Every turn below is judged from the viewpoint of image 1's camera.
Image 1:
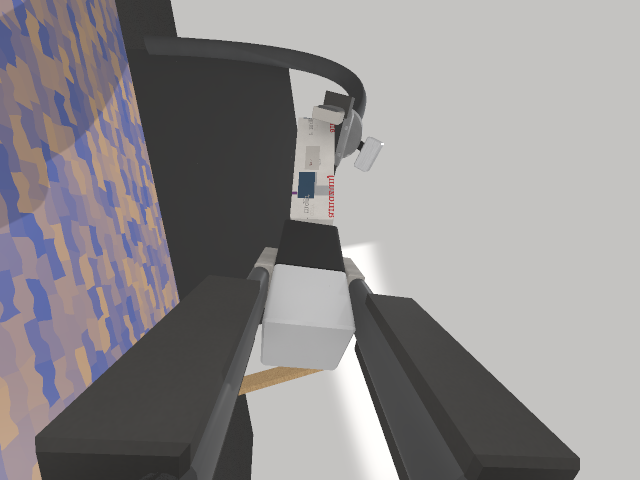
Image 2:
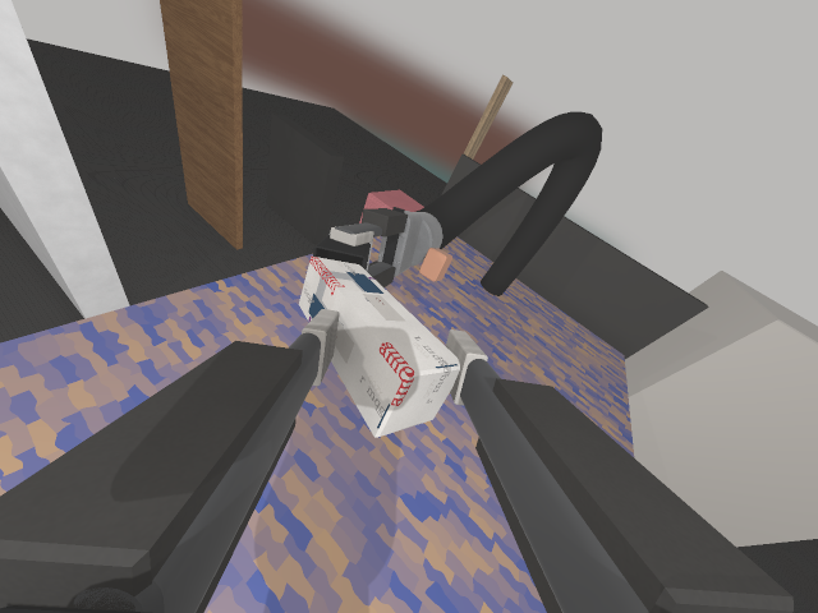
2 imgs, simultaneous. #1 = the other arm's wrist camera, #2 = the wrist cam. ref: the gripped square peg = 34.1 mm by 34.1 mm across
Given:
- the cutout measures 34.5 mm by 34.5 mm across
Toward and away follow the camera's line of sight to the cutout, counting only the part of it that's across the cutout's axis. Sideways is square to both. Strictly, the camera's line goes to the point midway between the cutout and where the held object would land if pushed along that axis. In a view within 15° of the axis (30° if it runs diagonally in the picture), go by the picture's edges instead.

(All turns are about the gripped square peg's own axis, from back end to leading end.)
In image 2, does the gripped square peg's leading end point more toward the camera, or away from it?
Away
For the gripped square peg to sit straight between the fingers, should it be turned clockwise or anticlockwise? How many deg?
13° clockwise
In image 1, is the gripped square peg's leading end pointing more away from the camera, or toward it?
Toward
